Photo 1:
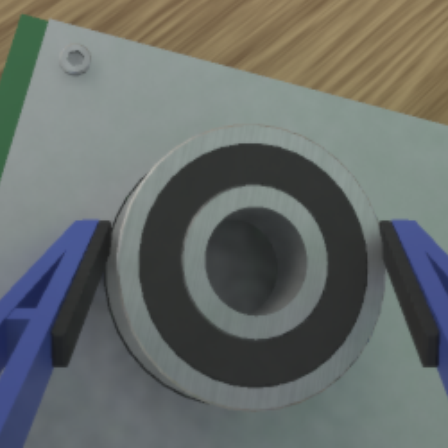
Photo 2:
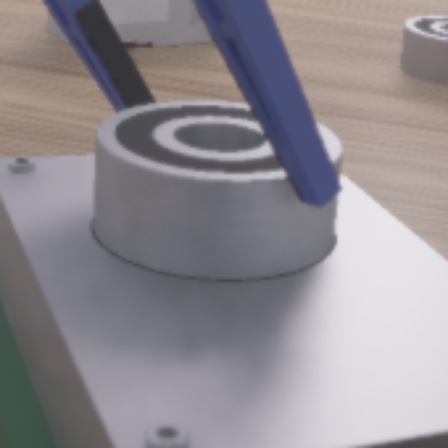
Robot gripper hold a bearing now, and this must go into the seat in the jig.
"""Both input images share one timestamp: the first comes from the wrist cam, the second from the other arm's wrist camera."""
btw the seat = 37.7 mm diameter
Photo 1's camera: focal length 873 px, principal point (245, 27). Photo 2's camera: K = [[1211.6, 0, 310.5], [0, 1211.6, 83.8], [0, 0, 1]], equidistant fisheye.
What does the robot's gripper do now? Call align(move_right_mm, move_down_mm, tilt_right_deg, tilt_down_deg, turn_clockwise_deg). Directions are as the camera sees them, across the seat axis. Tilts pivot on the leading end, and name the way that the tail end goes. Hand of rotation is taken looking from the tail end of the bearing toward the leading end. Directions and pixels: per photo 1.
align(0.1, 0.0, 0, 0, 0)
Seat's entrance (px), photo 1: (232, 267)
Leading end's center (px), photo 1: (232, 267)
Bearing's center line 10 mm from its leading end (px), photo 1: (248, 262)
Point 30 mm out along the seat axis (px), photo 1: (289, 250)
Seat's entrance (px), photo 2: (214, 228)
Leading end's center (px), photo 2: (214, 227)
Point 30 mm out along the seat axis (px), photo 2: (226, 37)
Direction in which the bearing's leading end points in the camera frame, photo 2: [-0.08, 0.96, 0.27]
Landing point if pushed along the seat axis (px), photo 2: (214, 228)
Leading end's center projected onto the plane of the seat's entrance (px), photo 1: (231, 267)
